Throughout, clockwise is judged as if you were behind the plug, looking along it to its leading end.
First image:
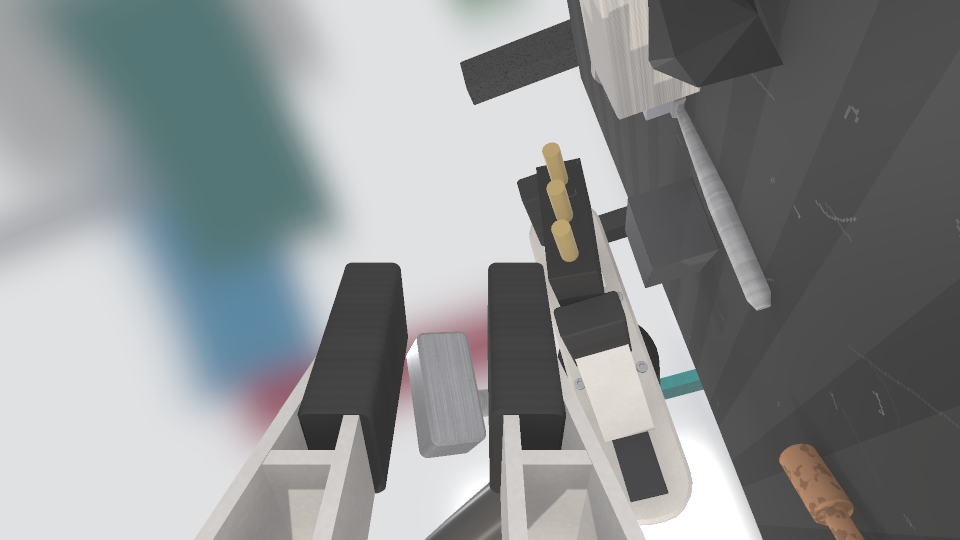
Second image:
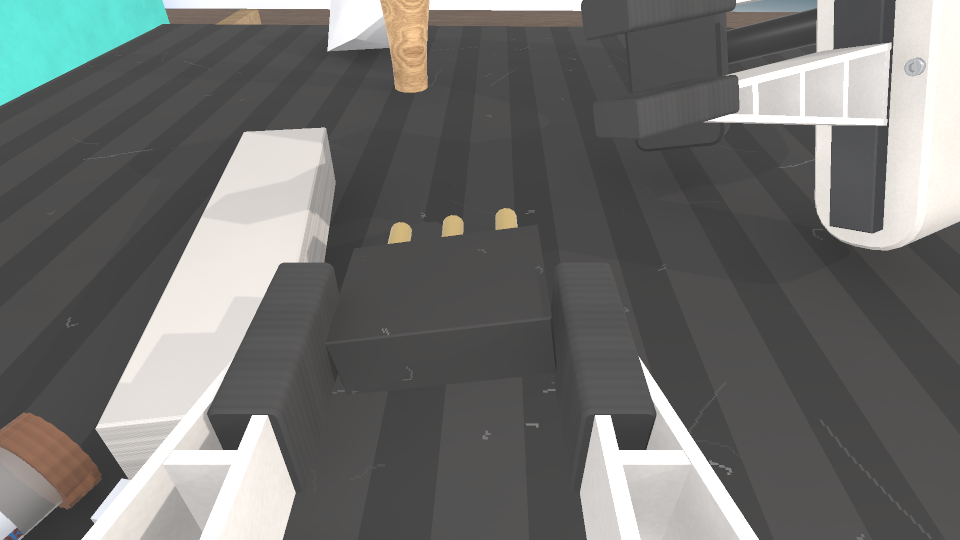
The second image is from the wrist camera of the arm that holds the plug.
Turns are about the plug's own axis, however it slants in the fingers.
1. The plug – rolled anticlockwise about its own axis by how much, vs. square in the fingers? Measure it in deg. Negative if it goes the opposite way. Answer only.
9
